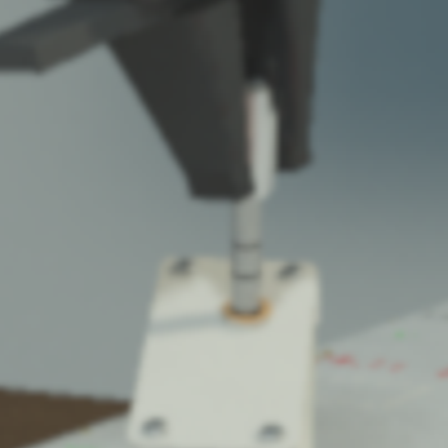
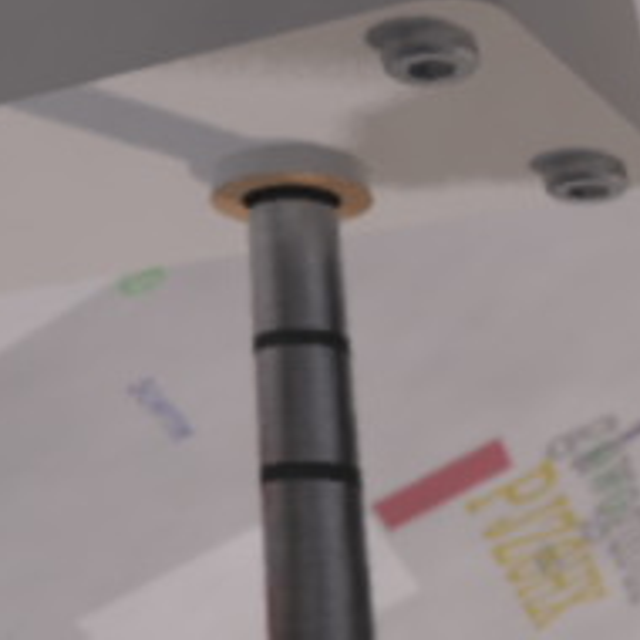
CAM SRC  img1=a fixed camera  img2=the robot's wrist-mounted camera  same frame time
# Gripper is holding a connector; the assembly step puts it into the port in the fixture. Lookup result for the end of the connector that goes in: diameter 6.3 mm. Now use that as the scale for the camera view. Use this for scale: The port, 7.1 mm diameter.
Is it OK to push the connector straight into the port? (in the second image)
Yes. It's lined up and straight, so guide it straight in.
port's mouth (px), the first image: (246, 309)
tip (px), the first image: (245, 307)
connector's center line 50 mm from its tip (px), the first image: (249, 101)
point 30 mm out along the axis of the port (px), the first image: (248, 187)
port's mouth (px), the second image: (290, 200)
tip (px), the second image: (291, 201)
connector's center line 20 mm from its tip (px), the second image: (314, 536)
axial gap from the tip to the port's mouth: 0 mm
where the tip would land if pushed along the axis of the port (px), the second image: (291, 199)
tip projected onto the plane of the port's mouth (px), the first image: (245, 308)
